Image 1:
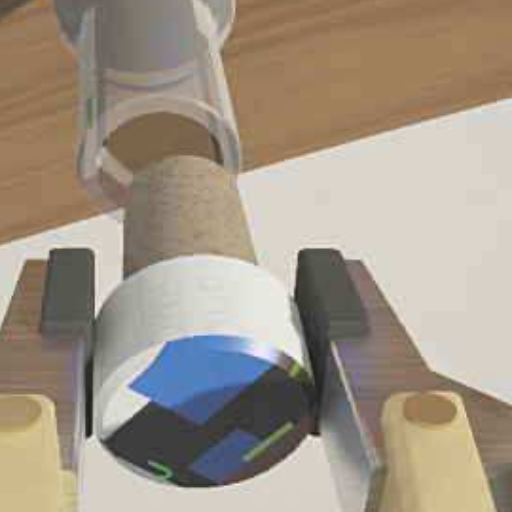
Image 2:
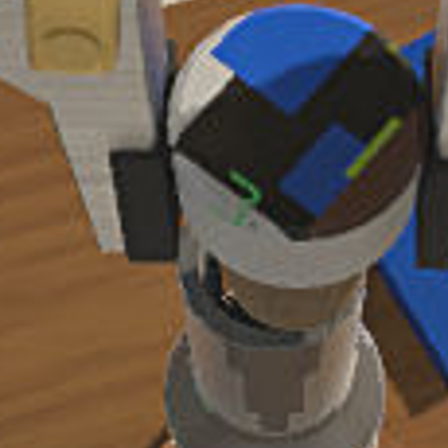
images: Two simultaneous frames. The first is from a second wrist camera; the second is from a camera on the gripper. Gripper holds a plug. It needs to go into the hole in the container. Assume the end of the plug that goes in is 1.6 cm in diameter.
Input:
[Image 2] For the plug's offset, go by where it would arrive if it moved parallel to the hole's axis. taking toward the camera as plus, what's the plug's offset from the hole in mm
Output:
+2.6 mm

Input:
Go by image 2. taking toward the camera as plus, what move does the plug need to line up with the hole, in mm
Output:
-2.6 mm

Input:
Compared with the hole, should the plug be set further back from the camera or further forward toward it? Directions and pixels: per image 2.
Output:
Further back

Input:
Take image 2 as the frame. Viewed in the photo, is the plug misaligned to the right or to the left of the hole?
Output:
Right

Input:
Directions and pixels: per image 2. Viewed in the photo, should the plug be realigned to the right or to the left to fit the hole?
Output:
Left

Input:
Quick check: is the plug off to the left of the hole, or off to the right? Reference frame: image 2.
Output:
It's off to the right.
